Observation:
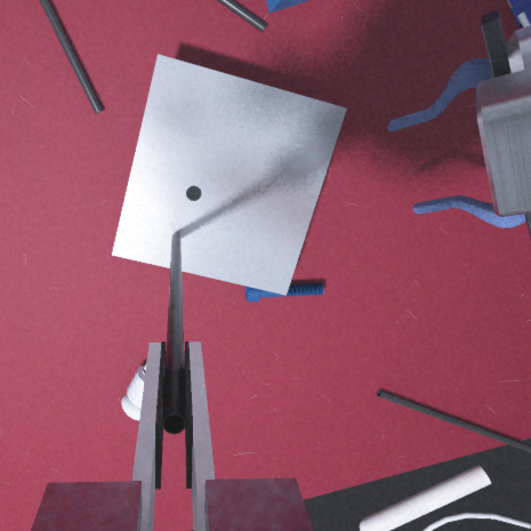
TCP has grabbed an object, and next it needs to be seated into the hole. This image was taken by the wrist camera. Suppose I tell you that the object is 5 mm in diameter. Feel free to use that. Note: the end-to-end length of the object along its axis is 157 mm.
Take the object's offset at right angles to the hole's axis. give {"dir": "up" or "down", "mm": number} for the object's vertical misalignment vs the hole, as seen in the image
{"dir": "down", "mm": 23.5}
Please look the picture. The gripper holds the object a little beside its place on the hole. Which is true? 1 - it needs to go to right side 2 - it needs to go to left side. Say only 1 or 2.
1
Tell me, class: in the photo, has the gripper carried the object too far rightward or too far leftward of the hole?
It has carried it too far leftward.
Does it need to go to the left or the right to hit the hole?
right
